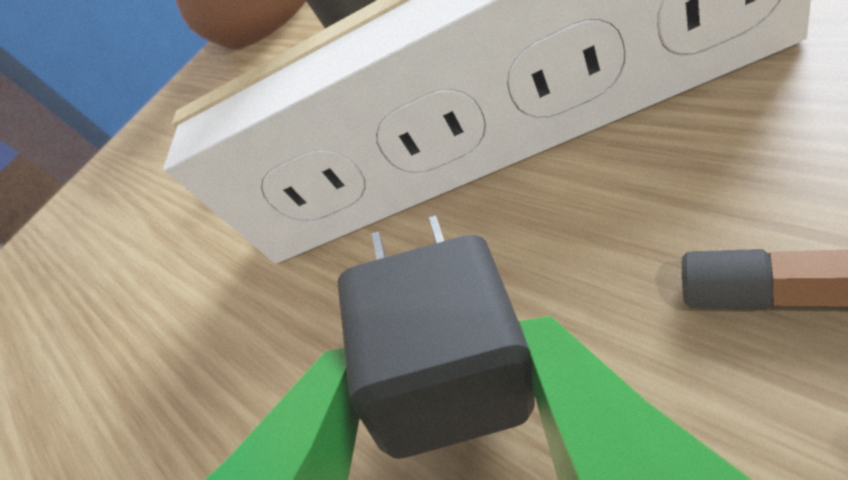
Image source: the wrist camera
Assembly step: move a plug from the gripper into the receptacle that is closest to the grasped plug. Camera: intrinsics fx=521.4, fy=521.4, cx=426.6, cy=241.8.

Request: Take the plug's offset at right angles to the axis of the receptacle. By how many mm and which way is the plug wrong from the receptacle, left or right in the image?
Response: 9.3 mm left
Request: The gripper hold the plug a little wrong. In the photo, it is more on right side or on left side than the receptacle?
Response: Left side
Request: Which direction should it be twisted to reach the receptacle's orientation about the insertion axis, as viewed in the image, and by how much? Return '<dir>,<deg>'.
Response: counterclockwise,16
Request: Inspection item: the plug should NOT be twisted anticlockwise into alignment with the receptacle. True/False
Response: False
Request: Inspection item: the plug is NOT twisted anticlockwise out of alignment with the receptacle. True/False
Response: True
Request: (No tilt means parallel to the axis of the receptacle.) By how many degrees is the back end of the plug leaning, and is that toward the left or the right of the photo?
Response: 6°, toward the right.
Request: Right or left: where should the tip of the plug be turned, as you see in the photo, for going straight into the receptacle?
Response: right
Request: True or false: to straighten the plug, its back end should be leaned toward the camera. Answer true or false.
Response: false
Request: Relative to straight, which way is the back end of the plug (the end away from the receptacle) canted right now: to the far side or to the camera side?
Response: Camera side
